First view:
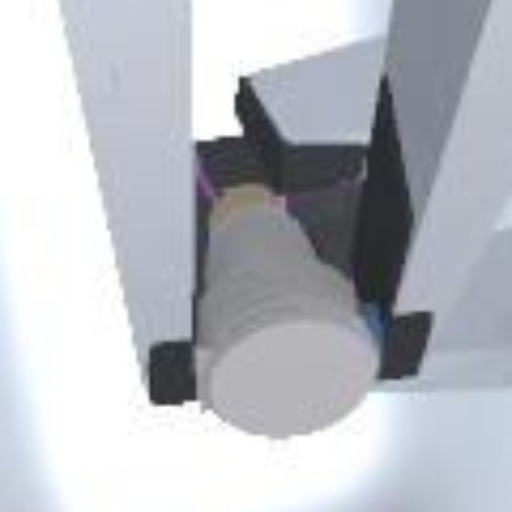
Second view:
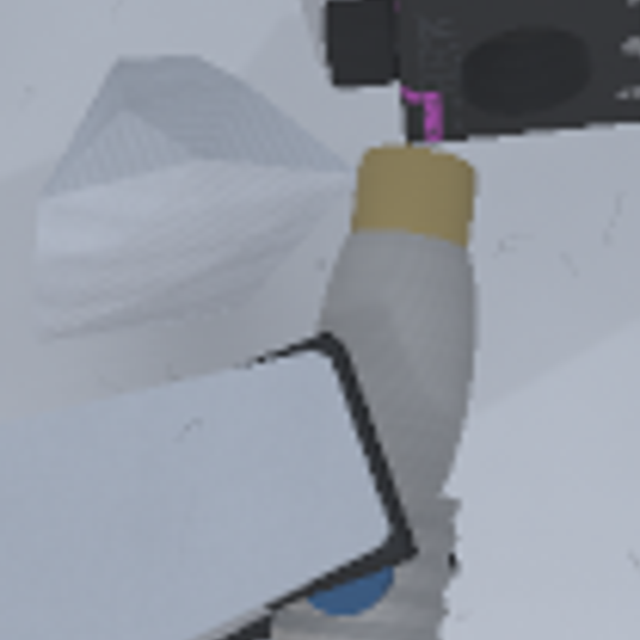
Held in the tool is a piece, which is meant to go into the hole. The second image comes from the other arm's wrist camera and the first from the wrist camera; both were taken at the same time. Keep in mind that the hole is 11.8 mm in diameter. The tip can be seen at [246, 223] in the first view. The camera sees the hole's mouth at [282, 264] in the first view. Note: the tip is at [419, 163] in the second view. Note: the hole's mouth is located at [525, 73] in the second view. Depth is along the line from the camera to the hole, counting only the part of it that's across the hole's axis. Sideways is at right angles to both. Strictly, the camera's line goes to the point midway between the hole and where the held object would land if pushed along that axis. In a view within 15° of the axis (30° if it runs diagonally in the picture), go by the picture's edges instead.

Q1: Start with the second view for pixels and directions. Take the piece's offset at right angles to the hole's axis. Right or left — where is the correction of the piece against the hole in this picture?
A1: Right
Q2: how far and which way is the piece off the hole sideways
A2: 10 mm left
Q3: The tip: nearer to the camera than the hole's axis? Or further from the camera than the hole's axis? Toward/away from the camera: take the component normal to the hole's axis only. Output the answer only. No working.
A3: Further
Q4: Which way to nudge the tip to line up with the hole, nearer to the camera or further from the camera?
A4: Nearer
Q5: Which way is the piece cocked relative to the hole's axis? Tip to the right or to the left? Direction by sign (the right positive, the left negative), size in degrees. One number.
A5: 15
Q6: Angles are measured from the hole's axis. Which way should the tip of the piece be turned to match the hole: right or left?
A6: Left
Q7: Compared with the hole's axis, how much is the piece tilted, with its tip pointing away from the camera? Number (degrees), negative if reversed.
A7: -17
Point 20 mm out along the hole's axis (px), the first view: [339, 353]
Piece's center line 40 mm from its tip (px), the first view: [286, 362]
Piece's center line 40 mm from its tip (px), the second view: [361, 606]
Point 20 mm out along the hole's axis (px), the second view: [554, 280]
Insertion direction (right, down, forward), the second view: [-0.10, -0.95, 0.30]
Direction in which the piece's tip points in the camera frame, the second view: [0.13, -0.99, -0.01]
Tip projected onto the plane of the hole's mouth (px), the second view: [417, 143]
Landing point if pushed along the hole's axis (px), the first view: [240, 214]
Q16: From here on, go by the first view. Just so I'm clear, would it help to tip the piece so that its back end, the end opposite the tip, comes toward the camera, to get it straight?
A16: No
